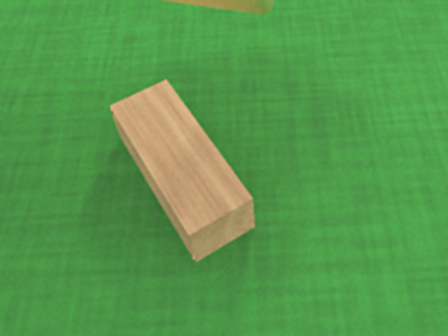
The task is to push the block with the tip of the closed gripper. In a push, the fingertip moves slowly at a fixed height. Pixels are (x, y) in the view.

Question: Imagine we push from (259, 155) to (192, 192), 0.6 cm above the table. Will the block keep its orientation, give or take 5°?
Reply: No
